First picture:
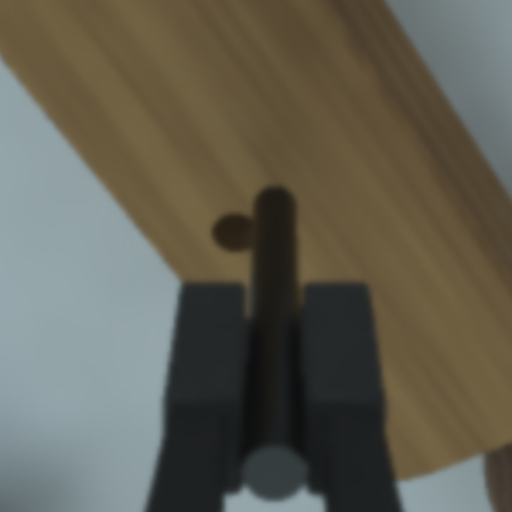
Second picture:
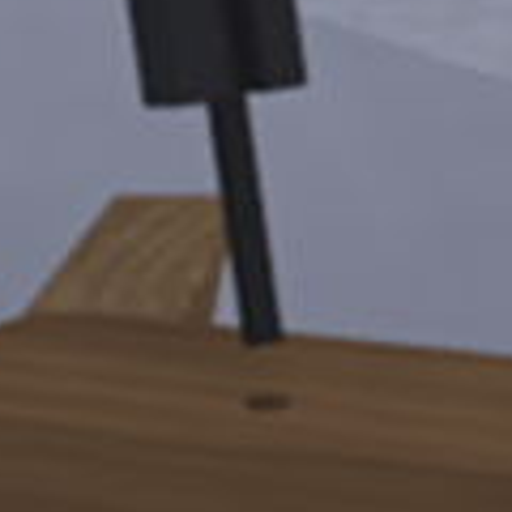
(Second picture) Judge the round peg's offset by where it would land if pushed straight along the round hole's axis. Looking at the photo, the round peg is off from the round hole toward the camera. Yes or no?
No
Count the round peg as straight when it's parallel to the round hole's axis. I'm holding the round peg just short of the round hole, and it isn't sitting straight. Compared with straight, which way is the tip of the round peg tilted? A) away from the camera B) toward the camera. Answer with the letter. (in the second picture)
B
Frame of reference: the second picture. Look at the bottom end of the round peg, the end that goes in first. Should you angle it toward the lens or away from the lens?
away
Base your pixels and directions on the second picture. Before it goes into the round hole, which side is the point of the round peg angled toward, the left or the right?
It's angled toward the right.
